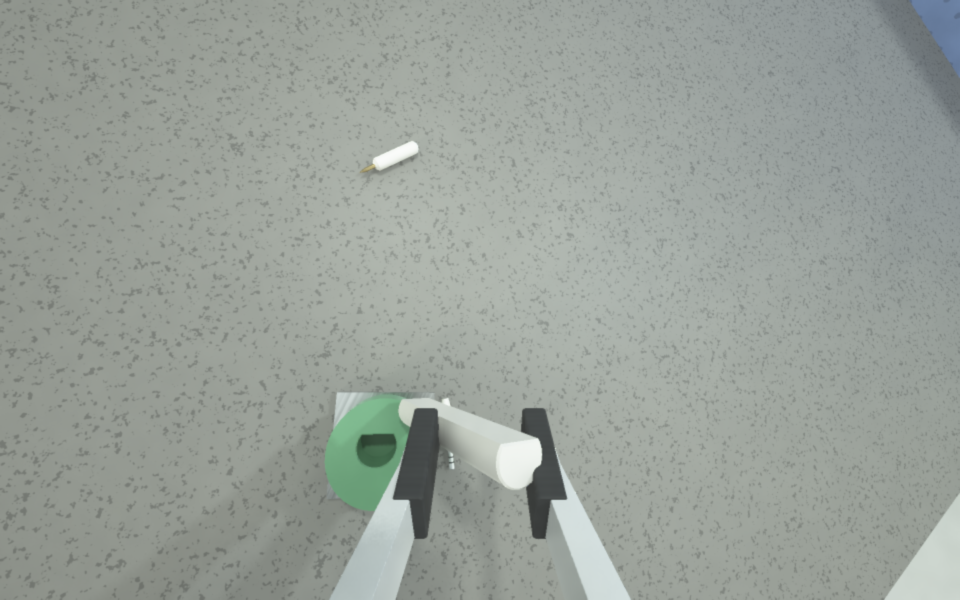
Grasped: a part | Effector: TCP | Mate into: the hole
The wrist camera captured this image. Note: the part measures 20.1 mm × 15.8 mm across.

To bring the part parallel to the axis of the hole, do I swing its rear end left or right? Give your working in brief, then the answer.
Leading end at (414, 408)
50 mm back along its center line: (452, 426)
If it were straight, that would be at (418, 422)
The difference has a component of 34.4 px right
At about 2.15 px/mm, that's 34.4 / 2.15 = 16.0 mm
Its rear end leans asin(16.0 / 50) = 19° that way, so its leading end points left
Answer: left

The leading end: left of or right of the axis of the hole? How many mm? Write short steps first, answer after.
Leading end at (414, 408), hole at (376, 447)
Gap along the axis ≈ 6.5 mm
Pushed straight in, it lands at (414, 406)
Its miss has a component of 35.7 px right
Scale that way ≈ 1.7 px/mm
Offset = 35.7 / 1.7 = 21.0 mm
Answer: right, 21.0 mm

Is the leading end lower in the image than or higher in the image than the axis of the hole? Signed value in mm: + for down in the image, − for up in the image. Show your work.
Leading end at (414, 408), hole at (376, 447)
Gap along the axis ≈ 6.5 mm
Pushed straight in, it lands at (414, 406)
Its miss has a component of 38.8 px up in the image
Scale that way ≈ 1.73 px/mm
Offset = 38.8 / 1.73 = 22.4 mm
Answer: -22.4

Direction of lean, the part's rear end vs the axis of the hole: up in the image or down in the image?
down

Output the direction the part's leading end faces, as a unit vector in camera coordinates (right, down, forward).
[-0.53, 0.10, 0.84]
